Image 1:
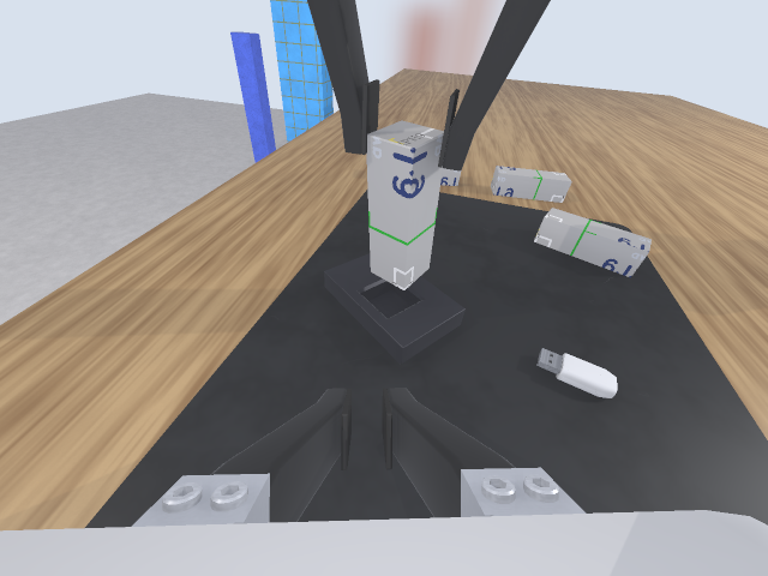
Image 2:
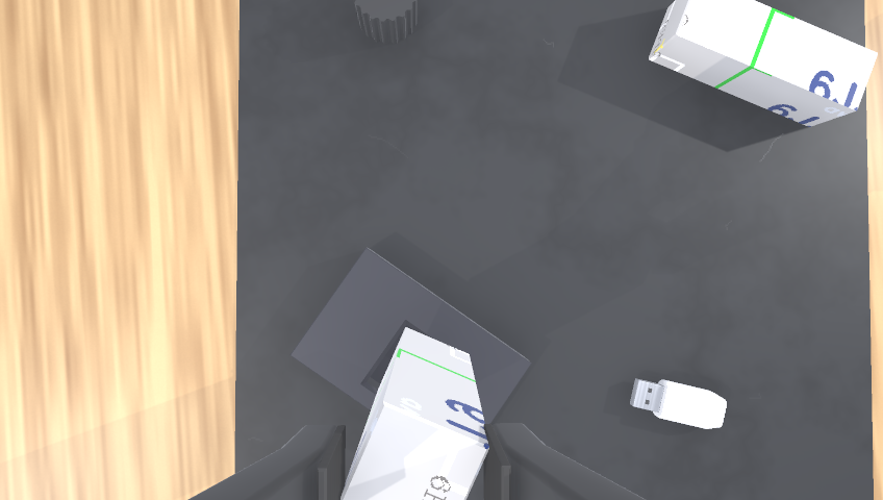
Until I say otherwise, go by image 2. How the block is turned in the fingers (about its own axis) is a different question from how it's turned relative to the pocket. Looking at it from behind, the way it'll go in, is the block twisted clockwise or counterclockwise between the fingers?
clockwise
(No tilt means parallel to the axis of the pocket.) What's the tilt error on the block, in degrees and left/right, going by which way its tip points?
2° right
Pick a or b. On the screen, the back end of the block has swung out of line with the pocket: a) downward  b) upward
a
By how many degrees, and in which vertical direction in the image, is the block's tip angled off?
5° up
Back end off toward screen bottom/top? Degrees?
Toward screen bottom, 5°
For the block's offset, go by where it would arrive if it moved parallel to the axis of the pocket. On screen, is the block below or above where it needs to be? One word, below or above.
above
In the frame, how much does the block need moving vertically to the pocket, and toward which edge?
4.6 mm, toward the bottom edge
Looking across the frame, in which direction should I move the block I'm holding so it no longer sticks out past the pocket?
To the left.
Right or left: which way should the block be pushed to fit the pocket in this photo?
It should be pushed to the left.
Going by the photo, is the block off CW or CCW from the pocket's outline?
It's off 12° CCW.
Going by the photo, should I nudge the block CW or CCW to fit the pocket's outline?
Nudge it 12° CW.
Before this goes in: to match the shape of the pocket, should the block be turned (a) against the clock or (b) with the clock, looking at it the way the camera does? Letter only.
b
